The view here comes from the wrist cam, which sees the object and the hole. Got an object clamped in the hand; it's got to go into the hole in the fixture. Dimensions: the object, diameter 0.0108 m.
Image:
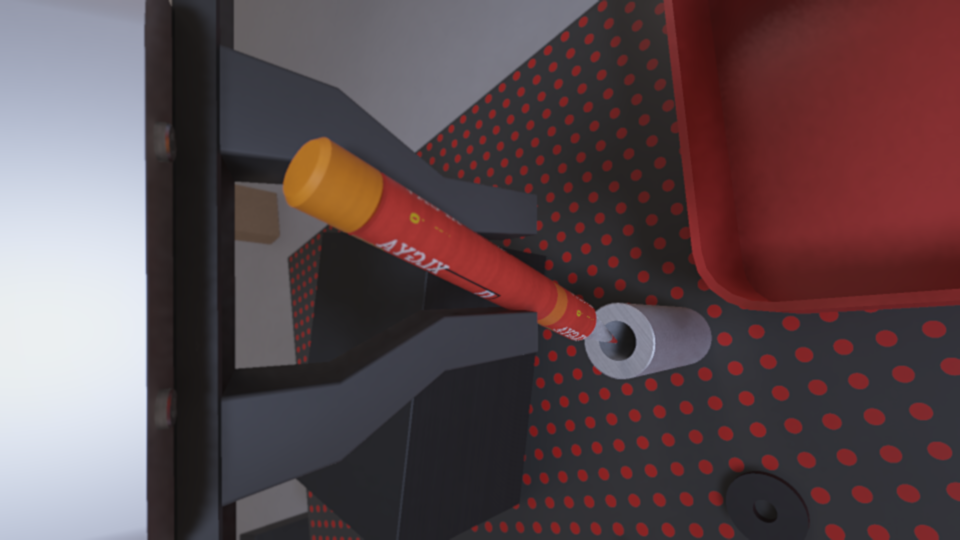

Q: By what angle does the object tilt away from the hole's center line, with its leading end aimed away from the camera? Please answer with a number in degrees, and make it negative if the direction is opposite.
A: 4.1
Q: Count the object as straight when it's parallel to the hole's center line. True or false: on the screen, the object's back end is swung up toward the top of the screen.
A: True
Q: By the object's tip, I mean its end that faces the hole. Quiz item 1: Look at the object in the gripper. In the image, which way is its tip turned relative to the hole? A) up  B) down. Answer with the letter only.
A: B
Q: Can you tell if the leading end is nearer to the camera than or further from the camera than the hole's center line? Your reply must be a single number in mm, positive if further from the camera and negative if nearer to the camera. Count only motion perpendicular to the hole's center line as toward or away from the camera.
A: -1.1
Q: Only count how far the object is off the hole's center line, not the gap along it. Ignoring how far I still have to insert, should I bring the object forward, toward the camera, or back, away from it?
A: I should bring it back.
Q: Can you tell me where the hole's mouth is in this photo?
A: [617, 340]
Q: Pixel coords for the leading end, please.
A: [615, 341]
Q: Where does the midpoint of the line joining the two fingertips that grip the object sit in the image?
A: [517, 273]
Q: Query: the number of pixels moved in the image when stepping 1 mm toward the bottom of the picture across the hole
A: 3.2
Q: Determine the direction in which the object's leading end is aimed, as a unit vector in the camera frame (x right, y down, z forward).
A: [0.61, 0.33, 0.72]
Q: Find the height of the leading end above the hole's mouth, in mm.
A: 3.3 mm
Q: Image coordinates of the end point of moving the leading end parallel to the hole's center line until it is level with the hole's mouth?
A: [620, 341]
